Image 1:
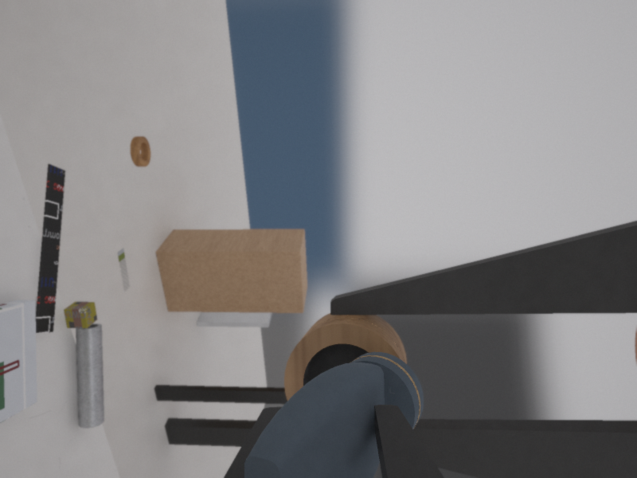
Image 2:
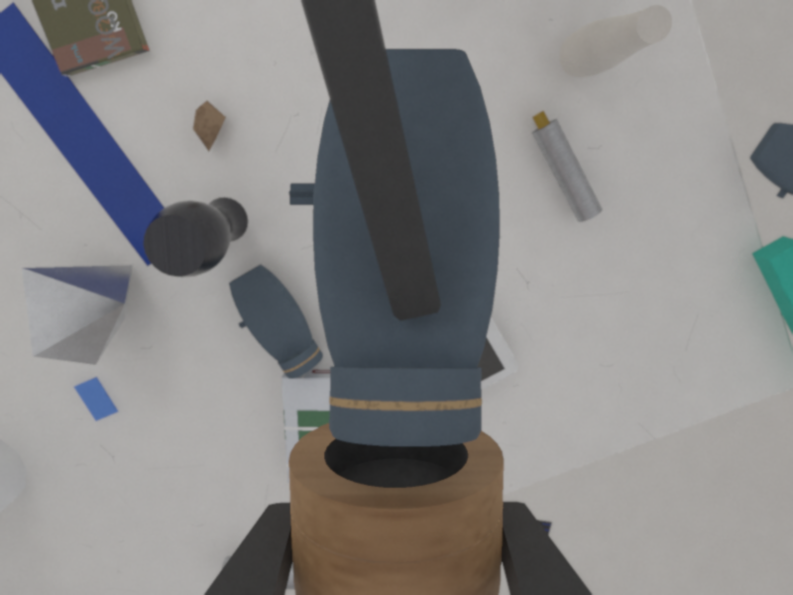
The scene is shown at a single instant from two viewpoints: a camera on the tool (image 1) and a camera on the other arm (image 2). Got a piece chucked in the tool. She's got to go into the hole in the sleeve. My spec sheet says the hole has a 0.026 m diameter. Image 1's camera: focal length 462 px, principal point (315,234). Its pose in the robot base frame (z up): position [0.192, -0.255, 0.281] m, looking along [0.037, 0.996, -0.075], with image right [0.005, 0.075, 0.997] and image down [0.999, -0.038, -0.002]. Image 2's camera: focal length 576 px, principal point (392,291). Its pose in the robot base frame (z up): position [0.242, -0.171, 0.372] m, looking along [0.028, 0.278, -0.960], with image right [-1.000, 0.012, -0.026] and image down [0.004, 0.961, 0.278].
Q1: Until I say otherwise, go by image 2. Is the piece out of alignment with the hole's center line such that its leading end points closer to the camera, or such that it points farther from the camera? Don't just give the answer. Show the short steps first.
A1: If it were straight, the piece would be seen about 66° from end-on
It's seen about 82° from end-on
Its tail end leans 82 - 66 = 16° farther from the camera, so its leading end points closer to the camera
Final answer: Closer
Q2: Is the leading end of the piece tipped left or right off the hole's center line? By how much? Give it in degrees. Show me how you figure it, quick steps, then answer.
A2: Leading end at (405,435)
50 mm back along its center line: (406,129)
If it were straight, that would be at (403,104)
The difference has a component of 3.7 px right
At about 6.46 px/mm, that's 3.7 / 6.46 = 0.6 mm
Its tail end leans asin(0.6 / 50) = 1° that way, so its leading end points left
Final answer: 1° left
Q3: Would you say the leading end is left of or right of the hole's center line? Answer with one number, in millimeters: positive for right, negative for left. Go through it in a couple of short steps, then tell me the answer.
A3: Leading end at (405,435), hole at (396,451)
Gap along the axis ≈ 8.5 mm
Pushed straight in, it lands at (405,485)
Its miss has a component of 9.1 px right
Scale that way ≈ 5.87 px/mm
Offset = 9.1 / 5.87 = 1.6 mm
Final answer: 1.6
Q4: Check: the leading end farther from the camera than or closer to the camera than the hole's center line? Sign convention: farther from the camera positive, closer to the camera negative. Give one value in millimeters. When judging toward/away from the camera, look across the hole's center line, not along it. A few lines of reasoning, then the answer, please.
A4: Image 2: leading end at (405,435), hole at (396,451)
Image 1: leading end at (383,392), hole at (344,385)
Let g be the gap along the axis, d the offset away from image 2's camera, and s the offset to the right in image 2
s ≈ 1.6 mm
In image 2 it looks 2.5 mm out along the axis: 0.9 g + 0.43 d = 2.5
In image 1 it looks 11.0 mm across the axis (right is positive): -0.94 d - 0.33 s = 11.0
Solving: g = 8.6 mm, d = -12.3 mm
Final answer: -12.3
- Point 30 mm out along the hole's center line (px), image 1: (329,429)
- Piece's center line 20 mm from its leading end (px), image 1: (357,419)
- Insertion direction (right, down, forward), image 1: [0.18, -0.04, 0.98]
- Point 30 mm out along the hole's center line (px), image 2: (394,288)
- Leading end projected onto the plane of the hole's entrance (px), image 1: (384,382)
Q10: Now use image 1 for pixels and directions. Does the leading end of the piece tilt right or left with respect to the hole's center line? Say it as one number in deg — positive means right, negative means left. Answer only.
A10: 16
